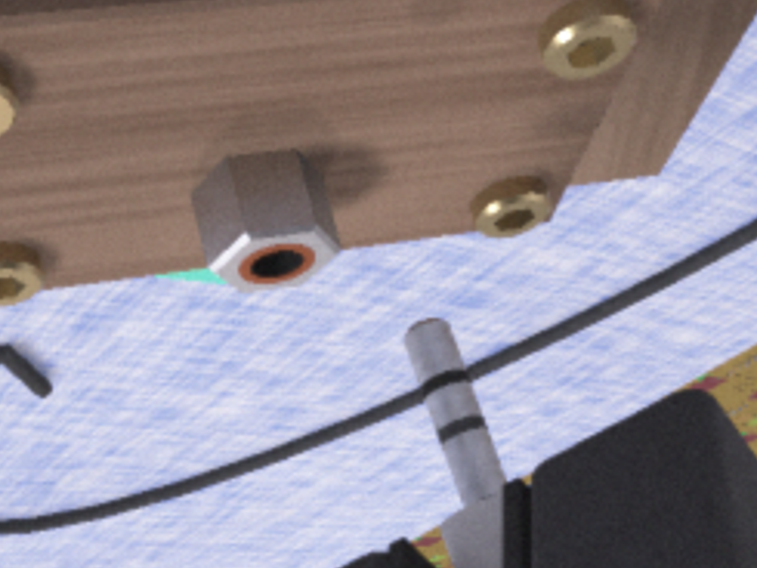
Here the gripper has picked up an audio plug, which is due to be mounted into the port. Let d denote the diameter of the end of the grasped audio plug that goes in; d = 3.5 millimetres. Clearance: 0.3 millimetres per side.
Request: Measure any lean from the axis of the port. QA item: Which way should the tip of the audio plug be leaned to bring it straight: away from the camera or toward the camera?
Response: The tip should be leaned 3.5° away from the camera.
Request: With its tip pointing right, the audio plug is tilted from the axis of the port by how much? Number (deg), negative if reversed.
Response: -4.9
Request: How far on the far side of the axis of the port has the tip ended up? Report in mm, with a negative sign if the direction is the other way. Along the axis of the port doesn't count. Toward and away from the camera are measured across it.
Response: -2.7
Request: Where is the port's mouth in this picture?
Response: (277, 263)
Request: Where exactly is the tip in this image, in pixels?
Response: (423, 325)
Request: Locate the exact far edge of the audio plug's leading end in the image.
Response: (424, 331)
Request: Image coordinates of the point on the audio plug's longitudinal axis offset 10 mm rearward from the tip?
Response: (471, 455)
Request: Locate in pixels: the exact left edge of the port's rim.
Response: (250, 270)
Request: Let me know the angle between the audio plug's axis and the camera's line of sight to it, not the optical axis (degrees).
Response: 70.5
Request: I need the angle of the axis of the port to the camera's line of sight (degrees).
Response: 63.1
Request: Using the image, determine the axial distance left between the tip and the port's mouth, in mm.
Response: 8.7
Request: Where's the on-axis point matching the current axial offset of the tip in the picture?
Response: (304, 372)
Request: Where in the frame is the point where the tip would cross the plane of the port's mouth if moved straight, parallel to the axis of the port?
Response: (393, 215)
